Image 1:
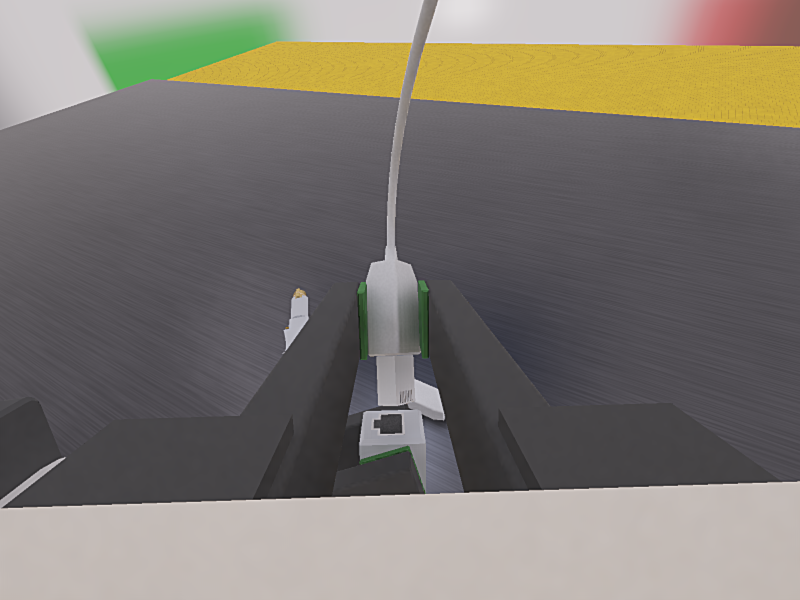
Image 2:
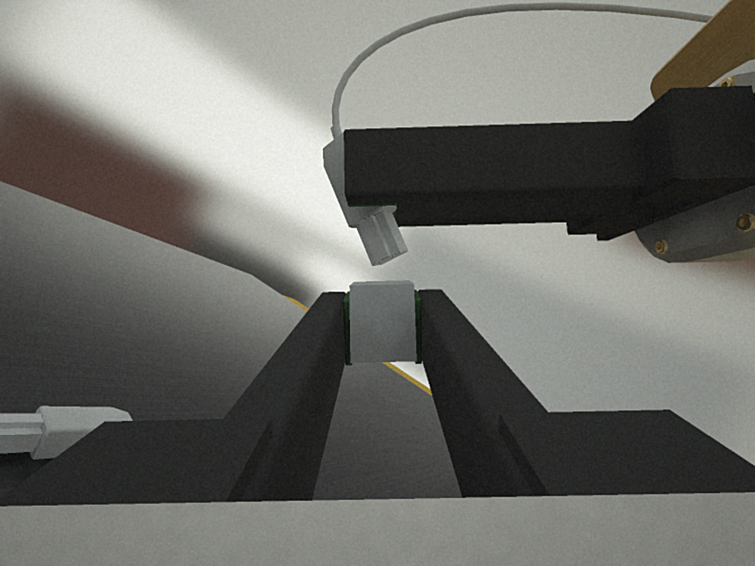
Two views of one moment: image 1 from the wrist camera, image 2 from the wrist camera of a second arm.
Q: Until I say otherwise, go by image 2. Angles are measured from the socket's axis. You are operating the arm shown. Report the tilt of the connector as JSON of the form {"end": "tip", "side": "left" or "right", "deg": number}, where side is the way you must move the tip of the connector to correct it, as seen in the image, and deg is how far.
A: {"end": "tip", "side": "left", "deg": 21}

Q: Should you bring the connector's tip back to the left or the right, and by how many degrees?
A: The left, 21°

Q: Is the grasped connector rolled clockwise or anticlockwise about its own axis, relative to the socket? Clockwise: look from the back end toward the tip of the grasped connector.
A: clockwise

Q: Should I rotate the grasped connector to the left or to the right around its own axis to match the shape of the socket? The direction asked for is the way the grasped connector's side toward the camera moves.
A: right

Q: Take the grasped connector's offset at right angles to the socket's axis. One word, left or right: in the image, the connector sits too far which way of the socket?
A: right

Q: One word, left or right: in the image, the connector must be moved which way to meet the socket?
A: left

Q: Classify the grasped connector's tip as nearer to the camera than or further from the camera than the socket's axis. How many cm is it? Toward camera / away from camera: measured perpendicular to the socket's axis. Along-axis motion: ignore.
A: 0.2 cm further
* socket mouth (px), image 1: (391, 423)
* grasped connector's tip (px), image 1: (397, 403)
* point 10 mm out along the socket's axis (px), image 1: (390, 395)
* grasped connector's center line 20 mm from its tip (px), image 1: (394, 339)
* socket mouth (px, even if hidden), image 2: (381, 284)
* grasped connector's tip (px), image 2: (390, 258)
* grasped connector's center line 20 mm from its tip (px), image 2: (367, 205)
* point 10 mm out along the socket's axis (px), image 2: (381, 254)
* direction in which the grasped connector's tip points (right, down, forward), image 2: [0.38, 0.92, -0.09]
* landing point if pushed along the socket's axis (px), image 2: (391, 284)
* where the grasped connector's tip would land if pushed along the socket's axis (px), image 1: (397, 428)
